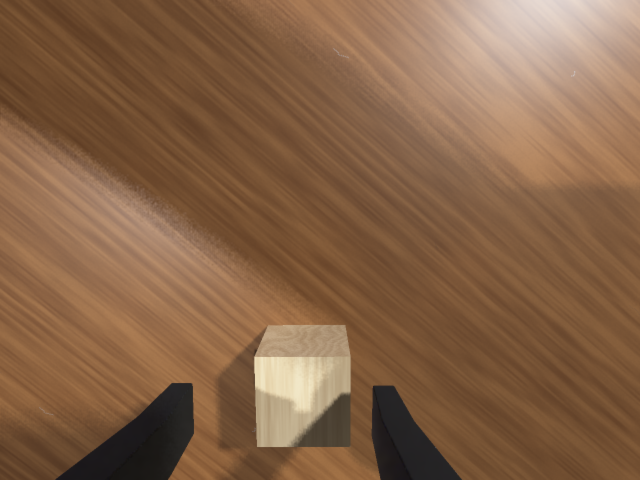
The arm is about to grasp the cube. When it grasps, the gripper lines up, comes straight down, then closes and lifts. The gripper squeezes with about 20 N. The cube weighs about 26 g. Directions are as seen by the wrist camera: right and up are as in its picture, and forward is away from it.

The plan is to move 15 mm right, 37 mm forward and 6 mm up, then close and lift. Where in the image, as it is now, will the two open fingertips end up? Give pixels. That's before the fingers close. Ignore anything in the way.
(255, 357) and (394, 358)

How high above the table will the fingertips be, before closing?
12 mm

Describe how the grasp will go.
It's held firmly, and lifts cleanly.

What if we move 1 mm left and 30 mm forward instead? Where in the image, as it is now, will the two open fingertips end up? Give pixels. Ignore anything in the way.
(215, 377) and (360, 378)

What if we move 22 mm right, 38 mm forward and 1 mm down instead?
(273, 372) and (411, 374)

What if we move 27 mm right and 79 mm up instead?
(276, 170) and (455, 172)

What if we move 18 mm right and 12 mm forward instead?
(254, 394) and (418, 396)
